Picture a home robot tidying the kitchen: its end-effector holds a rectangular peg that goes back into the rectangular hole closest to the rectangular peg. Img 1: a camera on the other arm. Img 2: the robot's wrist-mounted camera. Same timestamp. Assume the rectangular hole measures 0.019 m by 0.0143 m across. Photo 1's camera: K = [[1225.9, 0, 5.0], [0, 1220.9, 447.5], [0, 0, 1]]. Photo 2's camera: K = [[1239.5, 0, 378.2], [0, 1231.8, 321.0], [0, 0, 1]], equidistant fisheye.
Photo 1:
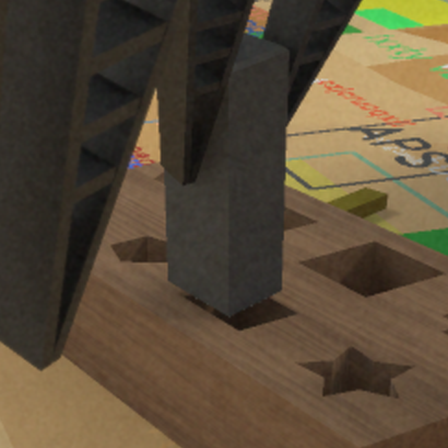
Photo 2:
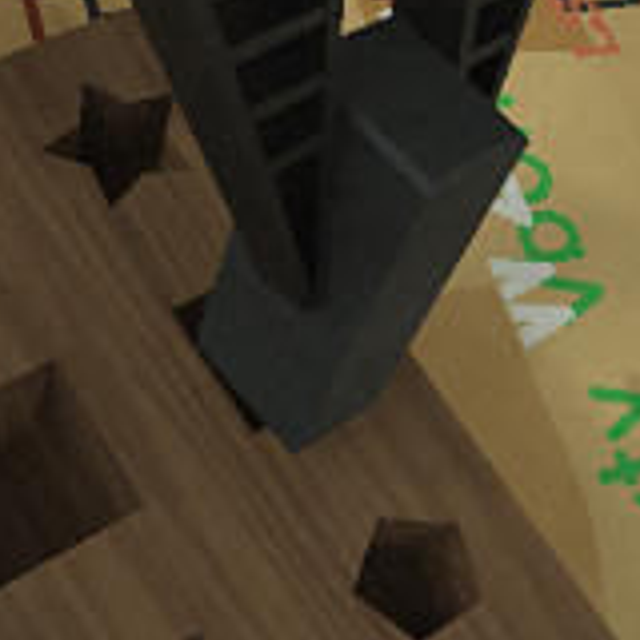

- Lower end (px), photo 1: (224, 289)
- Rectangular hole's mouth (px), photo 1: (239, 305)
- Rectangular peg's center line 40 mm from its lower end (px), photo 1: (223, 102)
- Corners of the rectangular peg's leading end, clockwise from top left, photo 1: (174, 284), (219, 263), (275, 294), (229, 316)
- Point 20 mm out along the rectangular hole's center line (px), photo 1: (245, 210)
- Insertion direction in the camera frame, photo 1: [0.05, 0.85, 0.52]
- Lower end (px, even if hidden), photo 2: (285, 375)
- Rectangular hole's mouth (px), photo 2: (259, 345)
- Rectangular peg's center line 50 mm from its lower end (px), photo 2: (410, 99)
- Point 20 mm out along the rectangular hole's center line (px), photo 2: (288, 270)
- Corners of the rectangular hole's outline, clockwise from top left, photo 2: (170, 309), (266, 261), (348, 380), (253, 434)
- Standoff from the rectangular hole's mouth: 1.4 mm
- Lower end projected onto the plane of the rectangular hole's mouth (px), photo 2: (283, 379)
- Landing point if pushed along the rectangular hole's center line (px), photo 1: (223, 295)
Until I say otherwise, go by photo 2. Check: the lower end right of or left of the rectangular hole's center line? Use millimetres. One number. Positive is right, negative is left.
+4.3
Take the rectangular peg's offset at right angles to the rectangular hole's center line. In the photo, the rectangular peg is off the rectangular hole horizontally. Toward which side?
The right side
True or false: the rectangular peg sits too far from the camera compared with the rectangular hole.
False
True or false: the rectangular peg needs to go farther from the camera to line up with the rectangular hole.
True
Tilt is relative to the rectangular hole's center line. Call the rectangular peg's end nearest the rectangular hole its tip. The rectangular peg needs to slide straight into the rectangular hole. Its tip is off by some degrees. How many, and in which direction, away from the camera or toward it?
8 degrees, toward the camera.
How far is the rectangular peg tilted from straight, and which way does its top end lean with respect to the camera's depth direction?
8 degrees, top end away from the camera
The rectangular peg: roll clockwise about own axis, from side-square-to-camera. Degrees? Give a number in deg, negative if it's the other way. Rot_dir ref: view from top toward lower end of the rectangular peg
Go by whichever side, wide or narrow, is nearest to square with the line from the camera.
+29
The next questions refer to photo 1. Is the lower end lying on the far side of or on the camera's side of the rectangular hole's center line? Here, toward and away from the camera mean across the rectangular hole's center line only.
Far side
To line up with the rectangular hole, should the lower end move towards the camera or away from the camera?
Towards
